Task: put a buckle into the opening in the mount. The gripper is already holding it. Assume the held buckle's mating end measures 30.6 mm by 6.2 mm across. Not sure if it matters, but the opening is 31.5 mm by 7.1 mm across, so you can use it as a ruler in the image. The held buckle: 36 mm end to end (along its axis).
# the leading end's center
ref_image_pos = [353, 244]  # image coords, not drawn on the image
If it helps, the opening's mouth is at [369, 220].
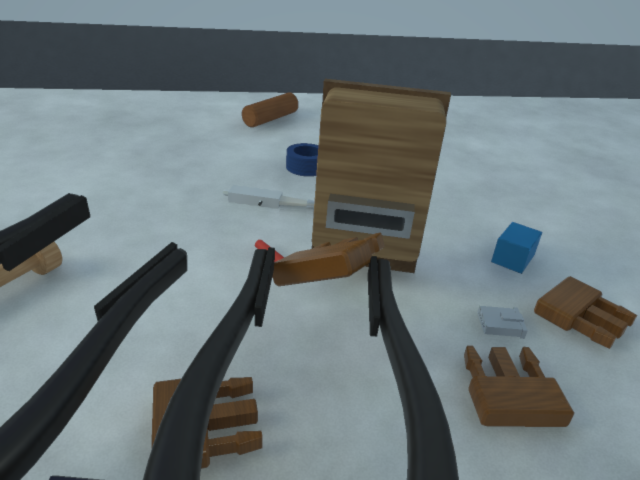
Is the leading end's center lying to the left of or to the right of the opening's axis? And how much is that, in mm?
left, 5 mm

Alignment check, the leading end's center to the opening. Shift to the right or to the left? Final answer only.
right

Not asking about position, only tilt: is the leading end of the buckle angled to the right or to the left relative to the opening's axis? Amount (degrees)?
right, 24°

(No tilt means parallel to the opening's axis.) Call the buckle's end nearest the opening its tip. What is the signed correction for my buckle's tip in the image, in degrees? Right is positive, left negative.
-24°

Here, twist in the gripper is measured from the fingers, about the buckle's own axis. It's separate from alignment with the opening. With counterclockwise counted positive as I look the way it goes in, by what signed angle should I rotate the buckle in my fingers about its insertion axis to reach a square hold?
-23°

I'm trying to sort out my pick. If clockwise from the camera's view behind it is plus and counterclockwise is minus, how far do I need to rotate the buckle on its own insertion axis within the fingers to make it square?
23°

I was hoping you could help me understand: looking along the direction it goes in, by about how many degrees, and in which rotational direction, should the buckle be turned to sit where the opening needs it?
27° clockwise

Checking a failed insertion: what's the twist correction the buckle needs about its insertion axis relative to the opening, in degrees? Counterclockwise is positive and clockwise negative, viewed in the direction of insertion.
-27°

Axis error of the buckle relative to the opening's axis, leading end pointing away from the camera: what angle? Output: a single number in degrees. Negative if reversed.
+12

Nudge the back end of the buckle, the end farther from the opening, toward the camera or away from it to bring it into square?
Away from it

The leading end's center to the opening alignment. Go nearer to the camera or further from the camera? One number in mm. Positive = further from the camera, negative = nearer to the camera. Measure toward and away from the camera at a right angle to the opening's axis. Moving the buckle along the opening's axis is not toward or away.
-1

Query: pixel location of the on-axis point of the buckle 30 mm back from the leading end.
[315, 265]

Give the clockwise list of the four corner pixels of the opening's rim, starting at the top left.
[334, 208], [405, 217], [403, 231], [333, 222]

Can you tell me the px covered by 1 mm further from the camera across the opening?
2.0

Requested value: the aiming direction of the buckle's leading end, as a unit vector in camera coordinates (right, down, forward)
[0.51, -0.25, 0.82]

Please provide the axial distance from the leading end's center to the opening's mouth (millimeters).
22 mm

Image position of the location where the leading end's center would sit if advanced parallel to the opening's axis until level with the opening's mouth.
[357, 219]

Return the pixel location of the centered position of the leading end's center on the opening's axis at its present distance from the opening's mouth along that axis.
[365, 245]
